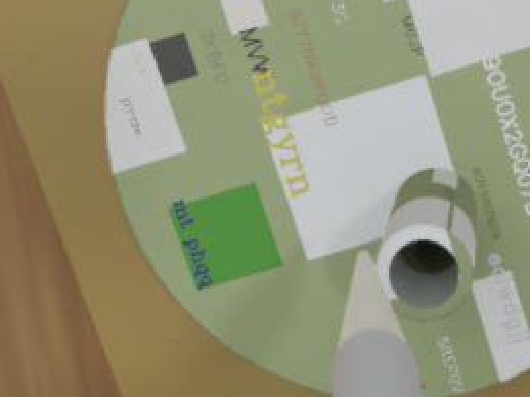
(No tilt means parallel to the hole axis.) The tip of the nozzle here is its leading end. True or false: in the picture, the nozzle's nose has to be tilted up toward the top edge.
False

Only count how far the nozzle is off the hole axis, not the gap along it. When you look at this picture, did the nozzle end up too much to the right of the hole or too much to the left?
left

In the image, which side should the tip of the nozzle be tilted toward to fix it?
Right

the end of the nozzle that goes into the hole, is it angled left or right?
left

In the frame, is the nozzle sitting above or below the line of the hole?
Above
